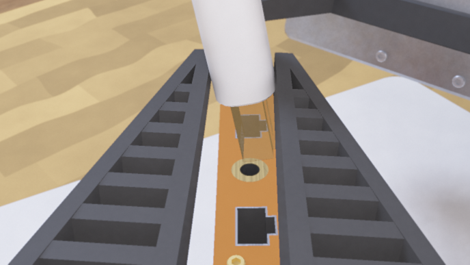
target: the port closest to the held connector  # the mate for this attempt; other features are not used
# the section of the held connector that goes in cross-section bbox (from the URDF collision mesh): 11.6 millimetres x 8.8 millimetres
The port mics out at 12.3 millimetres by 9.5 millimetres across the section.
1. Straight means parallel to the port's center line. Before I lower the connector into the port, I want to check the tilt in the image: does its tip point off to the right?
Yes

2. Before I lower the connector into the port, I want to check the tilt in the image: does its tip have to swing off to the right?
No

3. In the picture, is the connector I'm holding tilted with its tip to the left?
No

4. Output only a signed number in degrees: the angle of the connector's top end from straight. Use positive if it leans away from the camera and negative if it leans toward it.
2.5

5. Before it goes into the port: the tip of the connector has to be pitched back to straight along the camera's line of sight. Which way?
Away from the lens

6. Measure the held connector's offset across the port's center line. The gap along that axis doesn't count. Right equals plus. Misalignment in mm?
1.9 mm

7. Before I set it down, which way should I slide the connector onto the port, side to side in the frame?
Left

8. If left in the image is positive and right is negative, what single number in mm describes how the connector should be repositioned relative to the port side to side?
+1.9 mm

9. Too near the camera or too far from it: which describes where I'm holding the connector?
Too near the camera.
